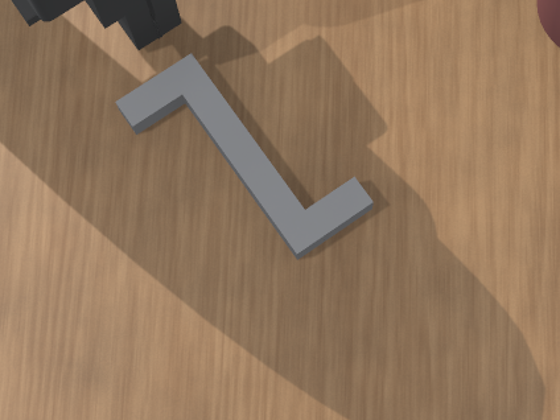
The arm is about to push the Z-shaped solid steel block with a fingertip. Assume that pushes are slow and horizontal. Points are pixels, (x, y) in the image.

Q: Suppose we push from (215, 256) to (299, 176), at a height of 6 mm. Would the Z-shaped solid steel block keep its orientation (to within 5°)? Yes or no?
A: No
